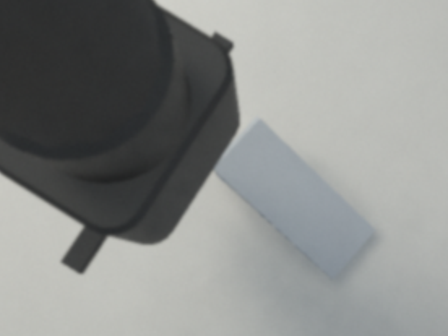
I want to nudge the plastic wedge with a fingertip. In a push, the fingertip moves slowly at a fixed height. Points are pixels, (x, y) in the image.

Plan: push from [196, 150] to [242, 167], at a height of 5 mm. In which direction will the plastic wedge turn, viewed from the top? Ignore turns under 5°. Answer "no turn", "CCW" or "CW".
no turn

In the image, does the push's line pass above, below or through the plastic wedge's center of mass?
Through it

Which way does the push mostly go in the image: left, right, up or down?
right
